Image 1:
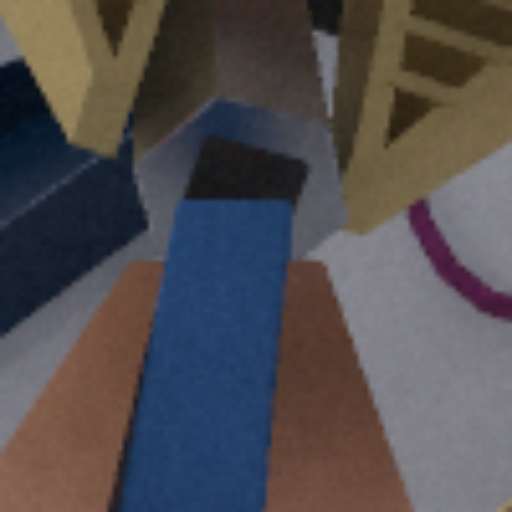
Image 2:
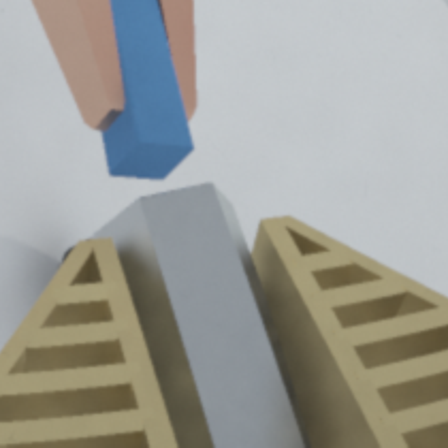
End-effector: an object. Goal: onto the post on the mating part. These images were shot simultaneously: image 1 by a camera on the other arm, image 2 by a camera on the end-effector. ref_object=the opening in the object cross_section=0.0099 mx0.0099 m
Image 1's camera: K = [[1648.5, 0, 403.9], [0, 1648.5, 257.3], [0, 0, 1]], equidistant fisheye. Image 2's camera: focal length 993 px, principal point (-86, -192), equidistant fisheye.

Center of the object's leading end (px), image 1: (242, 195)
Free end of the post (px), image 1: (235, 248)
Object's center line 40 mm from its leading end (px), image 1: (227, 14)
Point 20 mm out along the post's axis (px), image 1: (249, 140)
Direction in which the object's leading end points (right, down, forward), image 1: [0.13, 0.53, -0.84]
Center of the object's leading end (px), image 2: (163, 218)
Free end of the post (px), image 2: (151, 162)
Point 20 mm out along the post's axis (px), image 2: (177, 288)
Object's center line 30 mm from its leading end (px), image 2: (227, 419)
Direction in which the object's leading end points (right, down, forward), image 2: [-0.15, -0.64, 0.76]
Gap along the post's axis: 0.0092 m
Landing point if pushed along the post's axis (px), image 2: (151, 162)
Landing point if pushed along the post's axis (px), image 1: (235, 248)
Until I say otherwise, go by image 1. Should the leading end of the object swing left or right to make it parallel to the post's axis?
Left
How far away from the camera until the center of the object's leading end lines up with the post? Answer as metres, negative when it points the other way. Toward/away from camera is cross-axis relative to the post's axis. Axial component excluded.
0.0000
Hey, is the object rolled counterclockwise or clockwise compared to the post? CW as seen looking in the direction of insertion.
Counterclockwise
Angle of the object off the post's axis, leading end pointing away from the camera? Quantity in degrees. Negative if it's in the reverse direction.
0
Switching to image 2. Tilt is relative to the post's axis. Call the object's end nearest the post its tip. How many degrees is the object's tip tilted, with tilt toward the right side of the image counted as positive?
-6°
